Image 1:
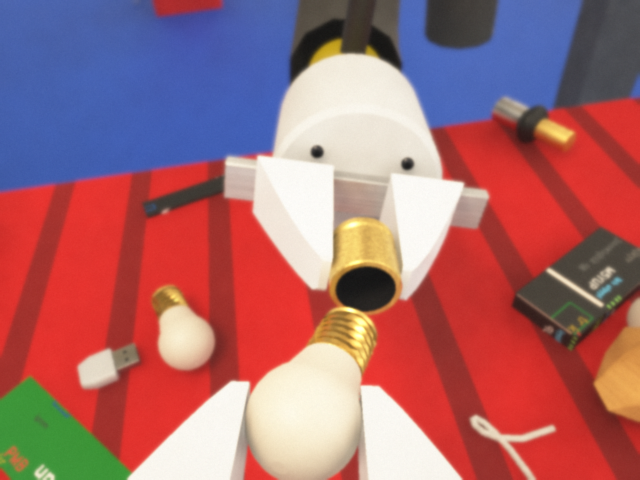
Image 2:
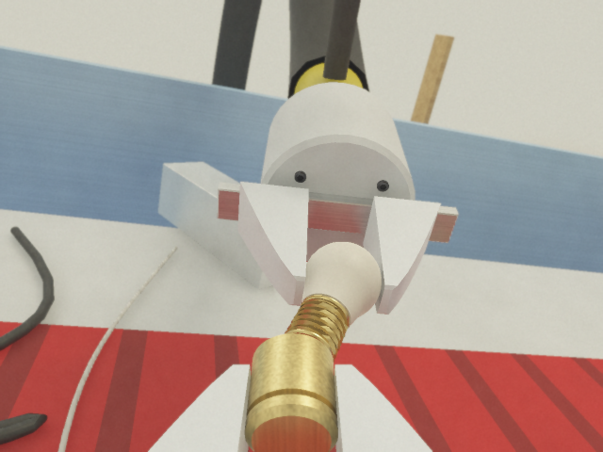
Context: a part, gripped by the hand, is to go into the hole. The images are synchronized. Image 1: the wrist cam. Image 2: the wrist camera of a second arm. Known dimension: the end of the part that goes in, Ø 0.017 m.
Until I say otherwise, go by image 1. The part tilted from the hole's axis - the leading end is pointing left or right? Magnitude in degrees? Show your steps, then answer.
Leading end at [350, 329]
30 mm back along its center line: [311, 405]
If it were straight, that would be at [355, 420]
The difference has a component of 42.7 px left
At about 4.16 px/mm, that's 42.7 / 4.16 = 10.3 mm
Its back end leans asin(10.3 / 30) = 20° that way, so its leading end points right
Answer: 20 deg right
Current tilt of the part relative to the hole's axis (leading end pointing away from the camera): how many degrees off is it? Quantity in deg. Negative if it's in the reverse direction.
+8
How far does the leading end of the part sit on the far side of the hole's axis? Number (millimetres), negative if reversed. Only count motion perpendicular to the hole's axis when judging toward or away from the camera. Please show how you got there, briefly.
Image 1: leading end at [350, 329], hole at [365, 289]
Image 2: leading end at [306, 352], hole at [292, 362]
Let g be the gap along the axis, d the offset away from image 1's camera, and s the offset to the right in image 1
s ≈ -5.3 mm
In image 1 it looks 10.9 mm out along the axis: 0.66 g + 0.75 d + 0.02 s = 10.9
In image 2 it looks 2.8 mm out along the axis: 0.73 g - 0.67 d + 0.15 s = 2.8
Solving: g = 10.2 mm, d = 5.7 mm
Answer: +5.7
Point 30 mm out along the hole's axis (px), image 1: [373, 369]
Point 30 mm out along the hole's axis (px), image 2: [294, 291]
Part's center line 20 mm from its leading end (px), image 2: [328, 308]
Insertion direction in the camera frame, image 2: [0.00, 0.52, -0.85]
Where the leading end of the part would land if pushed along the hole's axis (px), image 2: [306, 379]
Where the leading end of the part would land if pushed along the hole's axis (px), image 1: [348, 305]
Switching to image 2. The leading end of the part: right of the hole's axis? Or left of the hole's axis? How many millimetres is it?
3.8 mm right
